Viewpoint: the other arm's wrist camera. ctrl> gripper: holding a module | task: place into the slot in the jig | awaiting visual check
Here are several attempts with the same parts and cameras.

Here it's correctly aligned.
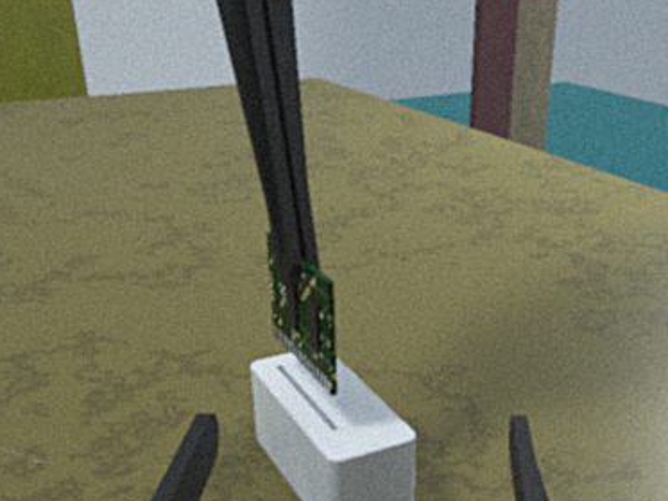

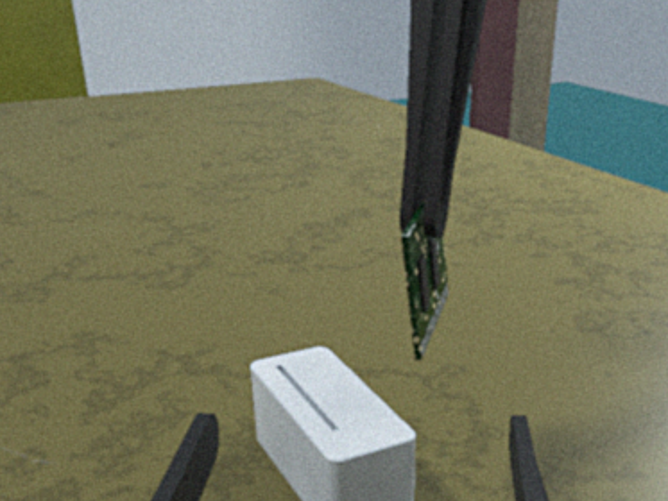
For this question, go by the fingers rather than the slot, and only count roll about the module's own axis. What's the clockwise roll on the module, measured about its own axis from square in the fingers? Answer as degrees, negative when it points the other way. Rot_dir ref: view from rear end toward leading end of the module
-7

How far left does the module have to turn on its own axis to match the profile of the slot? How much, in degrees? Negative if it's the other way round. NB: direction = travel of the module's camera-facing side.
-41

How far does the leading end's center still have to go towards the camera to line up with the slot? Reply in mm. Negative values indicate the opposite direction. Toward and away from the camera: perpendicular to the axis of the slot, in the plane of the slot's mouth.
-8

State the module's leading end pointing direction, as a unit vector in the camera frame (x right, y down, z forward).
[0.09, 0.86, 0.50]

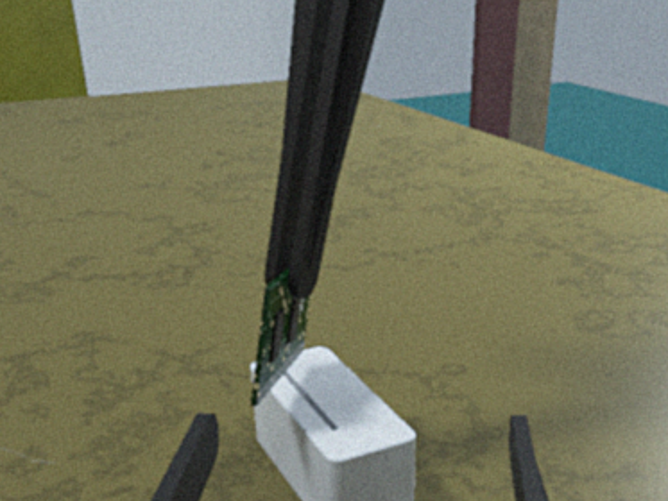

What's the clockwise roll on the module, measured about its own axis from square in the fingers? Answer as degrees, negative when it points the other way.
-13

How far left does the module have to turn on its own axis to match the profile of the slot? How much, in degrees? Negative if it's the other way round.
-40

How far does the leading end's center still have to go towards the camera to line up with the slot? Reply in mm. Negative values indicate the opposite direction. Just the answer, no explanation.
-2

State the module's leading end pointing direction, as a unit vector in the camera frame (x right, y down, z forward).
[-0.20, 0.89, 0.41]

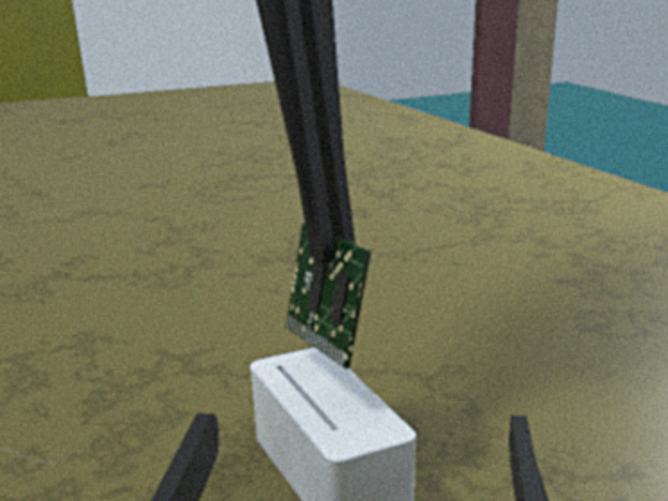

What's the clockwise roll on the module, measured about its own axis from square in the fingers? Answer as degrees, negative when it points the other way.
-1

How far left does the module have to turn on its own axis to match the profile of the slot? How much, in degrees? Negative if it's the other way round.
0

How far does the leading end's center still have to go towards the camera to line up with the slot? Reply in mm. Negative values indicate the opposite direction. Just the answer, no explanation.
7

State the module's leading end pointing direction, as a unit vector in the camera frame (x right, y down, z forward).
[-0.21, 0.94, 0.27]

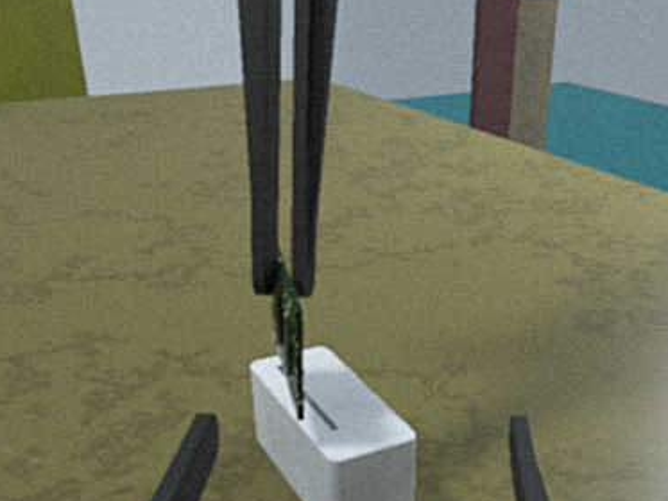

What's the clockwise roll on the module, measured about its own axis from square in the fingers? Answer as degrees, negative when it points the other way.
-26

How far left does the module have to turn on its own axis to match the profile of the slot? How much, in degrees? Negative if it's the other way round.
-13

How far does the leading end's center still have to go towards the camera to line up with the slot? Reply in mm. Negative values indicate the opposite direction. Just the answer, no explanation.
-7

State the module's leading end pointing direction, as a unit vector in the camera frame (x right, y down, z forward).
[-0.08, 0.81, 0.58]

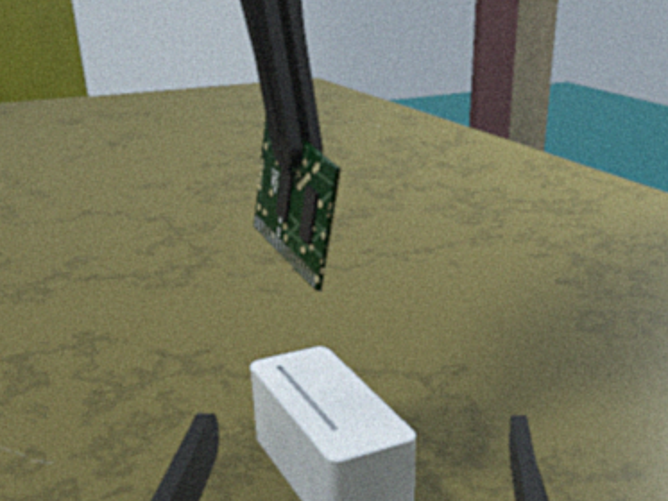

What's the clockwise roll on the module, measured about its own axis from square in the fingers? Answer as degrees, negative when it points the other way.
3

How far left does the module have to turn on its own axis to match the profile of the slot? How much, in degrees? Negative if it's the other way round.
2

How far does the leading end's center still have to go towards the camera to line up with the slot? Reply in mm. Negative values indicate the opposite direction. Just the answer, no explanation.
7

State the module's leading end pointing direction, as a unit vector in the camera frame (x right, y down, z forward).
[-0.21, 0.84, 0.50]

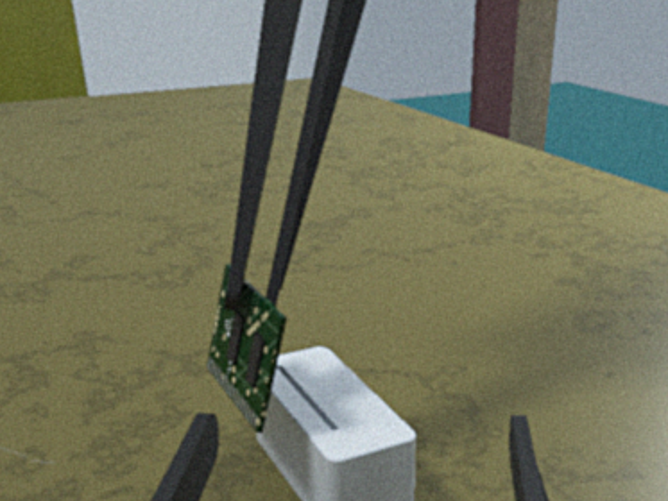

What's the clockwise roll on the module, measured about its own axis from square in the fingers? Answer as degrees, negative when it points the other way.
-26

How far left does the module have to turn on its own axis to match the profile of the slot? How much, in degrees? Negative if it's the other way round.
0

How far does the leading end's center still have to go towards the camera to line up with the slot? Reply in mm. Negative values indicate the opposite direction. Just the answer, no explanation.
-4

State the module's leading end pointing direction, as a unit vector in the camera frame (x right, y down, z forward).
[-0.26, 0.90, 0.35]

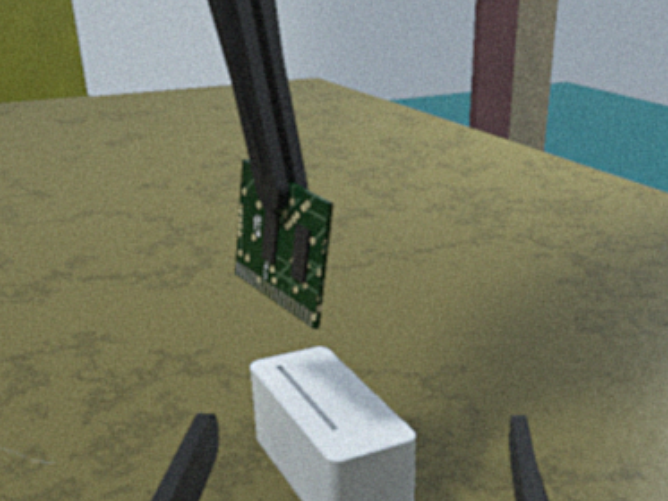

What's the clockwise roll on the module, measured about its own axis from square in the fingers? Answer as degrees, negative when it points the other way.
0

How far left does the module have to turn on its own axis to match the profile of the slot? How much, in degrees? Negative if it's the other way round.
9

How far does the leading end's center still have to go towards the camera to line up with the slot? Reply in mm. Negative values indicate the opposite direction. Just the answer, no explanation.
-1

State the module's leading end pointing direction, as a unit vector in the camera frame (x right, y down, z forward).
[-0.17, 0.89, 0.43]
